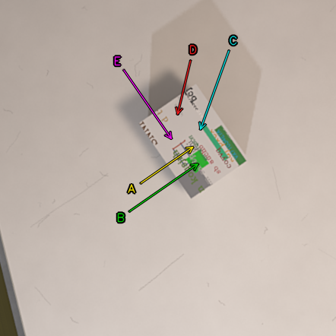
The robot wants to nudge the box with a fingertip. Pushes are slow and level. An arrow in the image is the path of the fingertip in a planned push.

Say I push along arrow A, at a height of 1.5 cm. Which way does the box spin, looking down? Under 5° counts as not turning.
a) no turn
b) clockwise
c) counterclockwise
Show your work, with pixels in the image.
The push goes from [140, 183] to [192, 147].
In the image, it goes mostly right.
The center of mass is at [194, 144].
The push's line passes through the center of mass.
Pushing right, through the center of mass, slides it with almost no turn.
Answer: a
